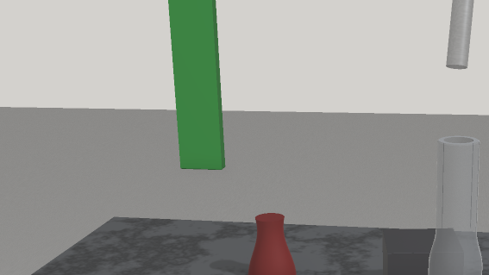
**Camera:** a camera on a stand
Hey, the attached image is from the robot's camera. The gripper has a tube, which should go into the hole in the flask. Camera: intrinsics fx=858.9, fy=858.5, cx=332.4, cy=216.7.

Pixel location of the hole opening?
[458, 140]

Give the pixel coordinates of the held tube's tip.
[456, 66]

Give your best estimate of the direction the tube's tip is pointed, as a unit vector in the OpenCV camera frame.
[-0.10, 0.99, -0.02]

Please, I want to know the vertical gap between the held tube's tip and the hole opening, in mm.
22.7 mm

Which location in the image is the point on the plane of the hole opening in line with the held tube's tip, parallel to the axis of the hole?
[455, 134]

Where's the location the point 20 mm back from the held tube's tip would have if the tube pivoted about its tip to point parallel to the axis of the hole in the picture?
[458, 4]

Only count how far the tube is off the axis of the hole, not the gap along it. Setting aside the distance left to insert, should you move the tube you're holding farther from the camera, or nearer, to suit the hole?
Nearer

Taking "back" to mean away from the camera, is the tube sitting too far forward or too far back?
too far back

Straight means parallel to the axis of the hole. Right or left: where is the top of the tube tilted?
right

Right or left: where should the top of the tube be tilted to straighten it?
left

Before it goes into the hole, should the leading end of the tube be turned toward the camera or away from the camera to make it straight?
away
